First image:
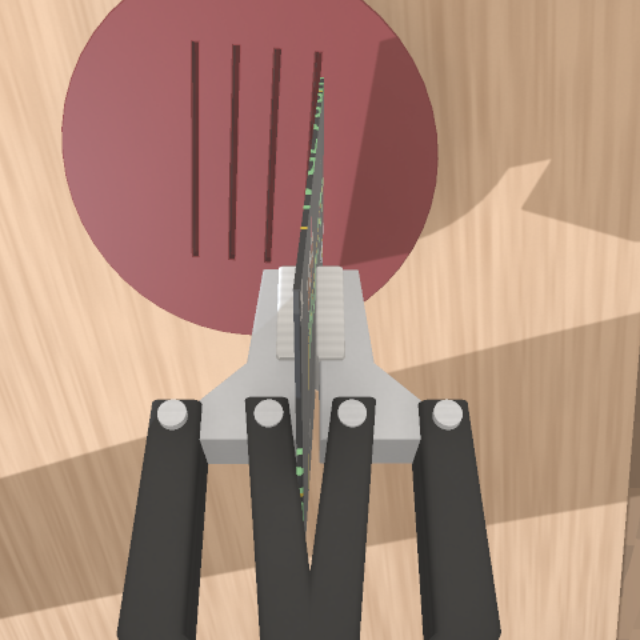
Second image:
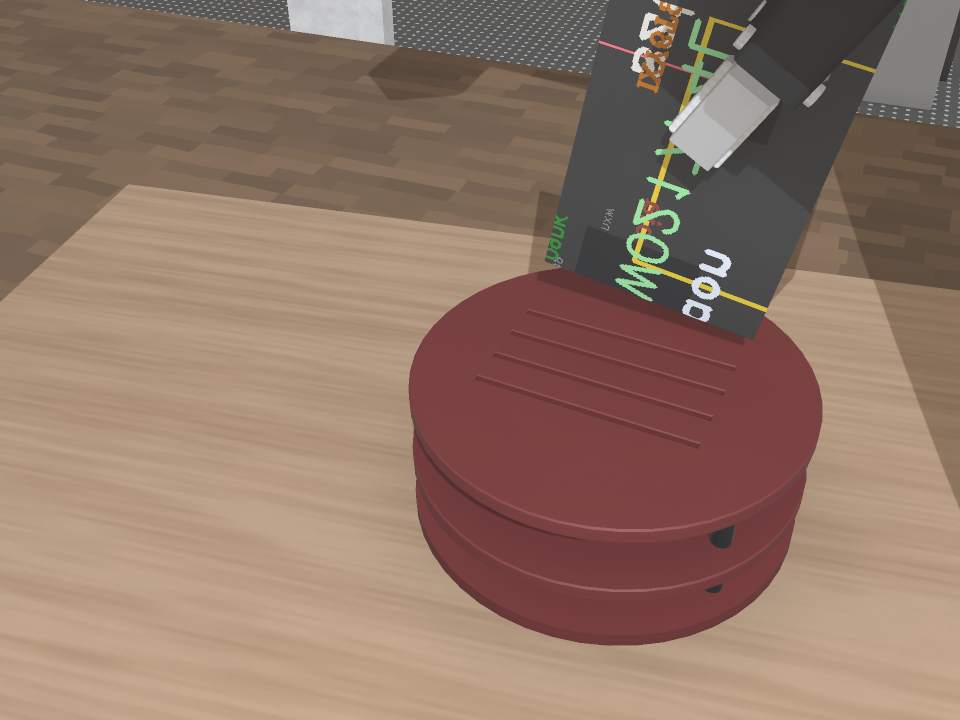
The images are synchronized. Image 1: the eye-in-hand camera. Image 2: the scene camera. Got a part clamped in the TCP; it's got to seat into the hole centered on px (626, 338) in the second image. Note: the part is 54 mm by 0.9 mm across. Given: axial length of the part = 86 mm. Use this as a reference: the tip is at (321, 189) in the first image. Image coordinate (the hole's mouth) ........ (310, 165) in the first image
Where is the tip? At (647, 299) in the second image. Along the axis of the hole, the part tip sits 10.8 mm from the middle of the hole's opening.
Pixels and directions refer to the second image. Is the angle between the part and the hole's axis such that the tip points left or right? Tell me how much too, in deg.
10 deg left
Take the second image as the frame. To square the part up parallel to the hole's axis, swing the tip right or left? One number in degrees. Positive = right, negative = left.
10
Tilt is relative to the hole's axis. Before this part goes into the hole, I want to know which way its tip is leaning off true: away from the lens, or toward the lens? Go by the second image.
Away from the lens
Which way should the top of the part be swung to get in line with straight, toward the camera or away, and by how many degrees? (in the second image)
Away from the camera, 3°
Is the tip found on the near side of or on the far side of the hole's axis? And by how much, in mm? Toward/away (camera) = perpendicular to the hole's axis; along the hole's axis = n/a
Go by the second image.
2.3 mm to the far side
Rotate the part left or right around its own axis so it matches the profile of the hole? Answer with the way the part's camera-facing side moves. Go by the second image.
left
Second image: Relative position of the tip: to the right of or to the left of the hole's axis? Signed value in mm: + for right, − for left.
3.9
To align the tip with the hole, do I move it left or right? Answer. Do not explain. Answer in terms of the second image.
left
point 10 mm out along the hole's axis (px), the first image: (309, 175)
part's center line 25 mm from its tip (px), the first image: (317, 239)
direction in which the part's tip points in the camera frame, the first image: [0.04, -0.58, 0.81]
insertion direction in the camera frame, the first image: [0.02, -0.43, 0.90]
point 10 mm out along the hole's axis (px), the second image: (630, 305)
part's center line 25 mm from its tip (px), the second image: (675, 215)
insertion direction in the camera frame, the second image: [0.01, 0.78, 0.62]
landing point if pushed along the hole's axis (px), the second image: (643, 334)
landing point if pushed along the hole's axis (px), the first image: (322, 178)
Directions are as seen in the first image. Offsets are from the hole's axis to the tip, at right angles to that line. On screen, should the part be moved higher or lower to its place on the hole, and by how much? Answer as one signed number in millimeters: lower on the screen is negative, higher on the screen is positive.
+3.3 mm
